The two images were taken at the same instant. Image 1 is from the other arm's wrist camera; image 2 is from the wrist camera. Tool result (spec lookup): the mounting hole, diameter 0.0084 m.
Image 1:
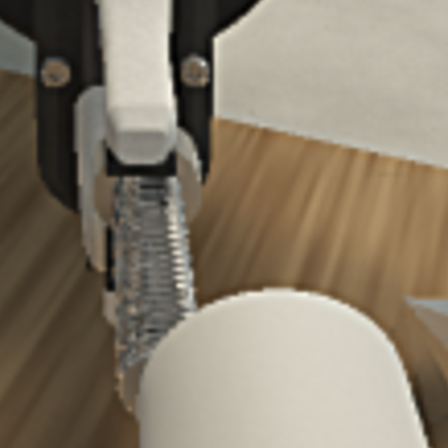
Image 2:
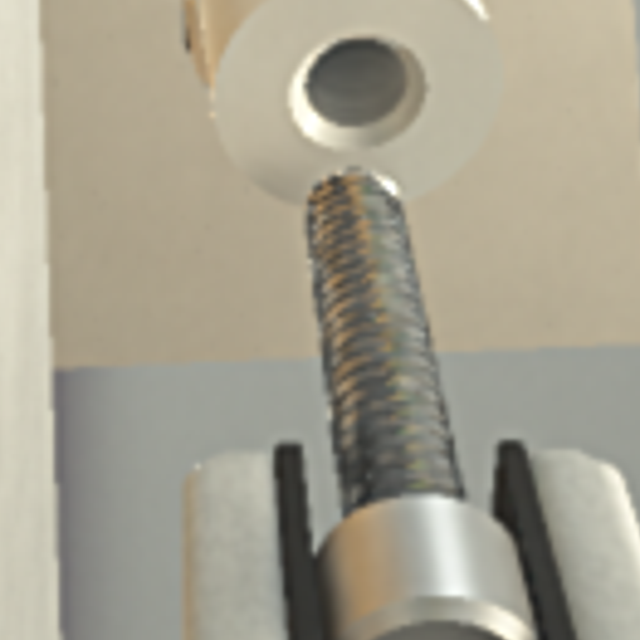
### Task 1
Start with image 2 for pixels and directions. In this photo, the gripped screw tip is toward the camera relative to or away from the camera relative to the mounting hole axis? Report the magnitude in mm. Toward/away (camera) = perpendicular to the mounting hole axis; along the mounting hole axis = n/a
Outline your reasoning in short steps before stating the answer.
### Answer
Image 2: tip at [352, 207], mounting hole at [358, 93]
Image 1: tip at [161, 389], mounting hole at [272, 400]
Let g be the gap along the axis, d the offset away from image 2's camera, and s the offset to the right in image 2
s ≈ -2.9 mm
In image 2 it looks 8.1 mm out along the axis: 0.62 g + 0.78 d + 0.02 s = 8.1
In image 1 it looks -9.4 mm across the axis (right is positive): -0.9 d + 0.43 s = -9.4
Solving: g = 1.8 mm, d = 9.1 mm
Answer: Away, 9.1 mm

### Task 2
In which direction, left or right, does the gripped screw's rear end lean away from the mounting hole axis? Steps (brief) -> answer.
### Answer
Tip at [352, 207]
30 mm back along its center line: [413, 565]
If it were straight, that would be at [443, 562]
The difference has a component of 30.3 px left
At about 16.69 px/mm, that's 30.3 / 16.69 = 1.8 mm
Its rear end leans asin(1.8 / 30) = 3° that way, so its tip points right
Answer: Left
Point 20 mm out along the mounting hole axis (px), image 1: [245, 247]
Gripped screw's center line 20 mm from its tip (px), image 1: [151, 250]
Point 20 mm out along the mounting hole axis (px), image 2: [415, 286]
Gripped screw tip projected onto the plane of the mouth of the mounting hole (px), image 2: [348, 192]
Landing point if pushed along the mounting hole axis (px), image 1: [162, 404]
